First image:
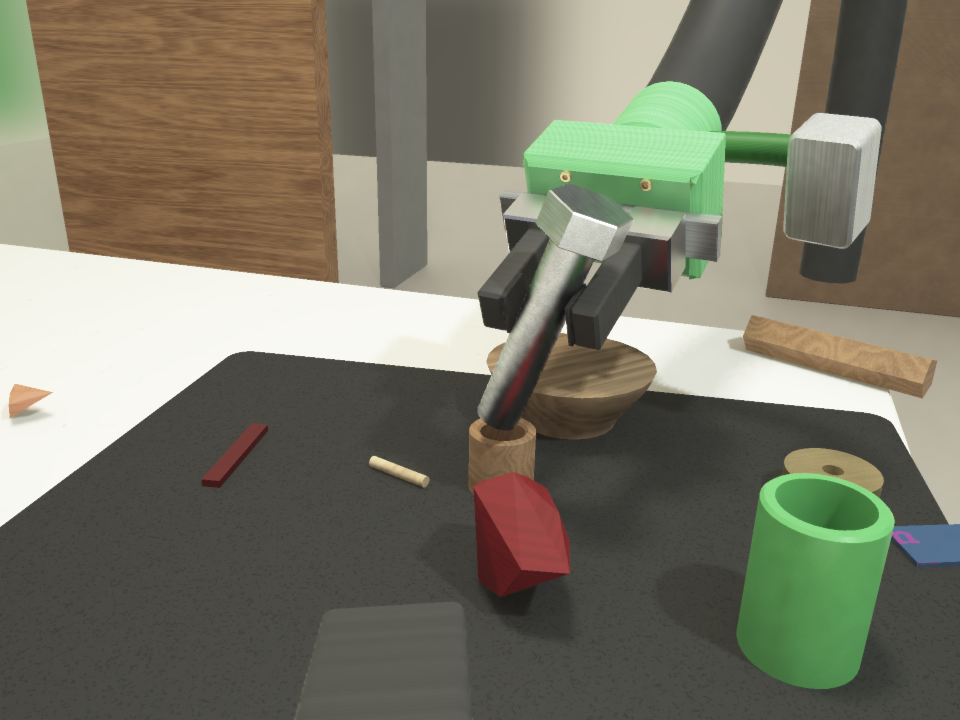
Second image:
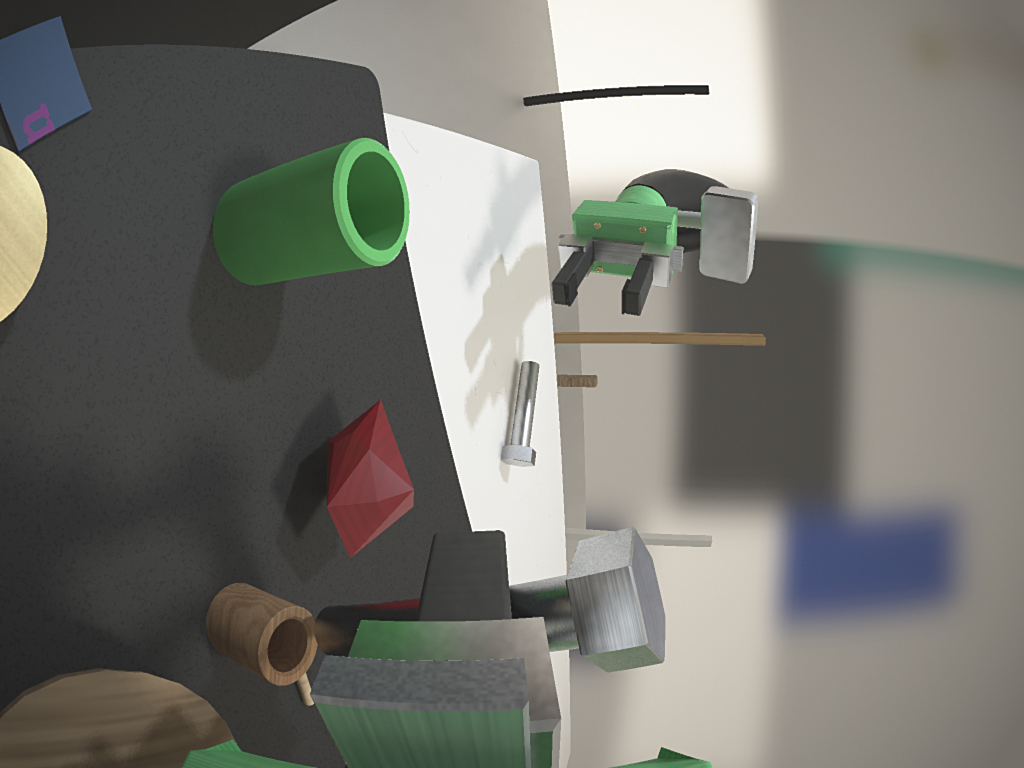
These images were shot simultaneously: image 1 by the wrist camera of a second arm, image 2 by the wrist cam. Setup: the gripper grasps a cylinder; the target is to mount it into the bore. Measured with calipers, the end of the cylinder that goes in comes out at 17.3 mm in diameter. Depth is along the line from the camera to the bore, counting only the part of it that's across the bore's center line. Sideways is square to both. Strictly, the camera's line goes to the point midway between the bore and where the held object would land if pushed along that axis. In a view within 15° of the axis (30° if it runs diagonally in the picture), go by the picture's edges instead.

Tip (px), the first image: (497, 415)
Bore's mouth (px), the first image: (502, 429)
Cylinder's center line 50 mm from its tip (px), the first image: (543, 313)
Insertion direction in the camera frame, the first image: [-0.02, 0.93, 0.38]
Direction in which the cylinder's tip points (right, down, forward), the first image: [-0.32, 0.79, 0.52]
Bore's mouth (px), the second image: (290, 647)
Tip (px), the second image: (335, 631)
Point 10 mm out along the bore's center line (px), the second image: (314, 657)
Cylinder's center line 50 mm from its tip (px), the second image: (469, 625)
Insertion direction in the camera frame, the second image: [-0.95, -0.02, 0.30]
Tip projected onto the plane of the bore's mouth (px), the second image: (308, 621)
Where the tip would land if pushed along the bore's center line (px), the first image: (497, 441)
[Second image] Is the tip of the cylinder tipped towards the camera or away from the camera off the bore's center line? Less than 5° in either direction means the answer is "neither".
Away
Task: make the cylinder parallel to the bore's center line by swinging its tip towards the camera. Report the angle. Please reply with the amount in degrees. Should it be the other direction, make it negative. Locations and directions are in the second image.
16.8
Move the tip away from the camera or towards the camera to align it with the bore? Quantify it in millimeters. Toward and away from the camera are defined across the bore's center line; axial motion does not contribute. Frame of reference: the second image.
Towards, 3.9 mm
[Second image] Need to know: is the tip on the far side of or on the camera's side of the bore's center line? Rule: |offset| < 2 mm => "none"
Far side
